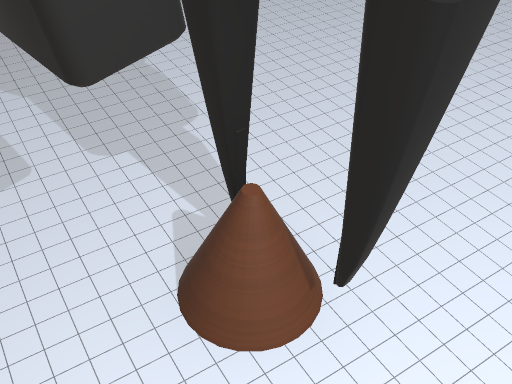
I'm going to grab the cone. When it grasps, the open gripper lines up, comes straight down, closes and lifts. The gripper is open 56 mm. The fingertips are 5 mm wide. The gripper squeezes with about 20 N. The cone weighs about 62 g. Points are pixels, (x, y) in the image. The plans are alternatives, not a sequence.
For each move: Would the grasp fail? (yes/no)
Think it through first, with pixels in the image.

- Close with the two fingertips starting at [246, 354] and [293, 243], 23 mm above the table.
Way in: a finger hits the cone at [289, 231].
Answer: yes

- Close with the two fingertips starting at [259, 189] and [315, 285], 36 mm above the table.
Way in: clear.
The fingers overlap it by 8 mm from their tips.
They meet a corner or a slope.
That's too steep for friction to hold.
Answer: yes
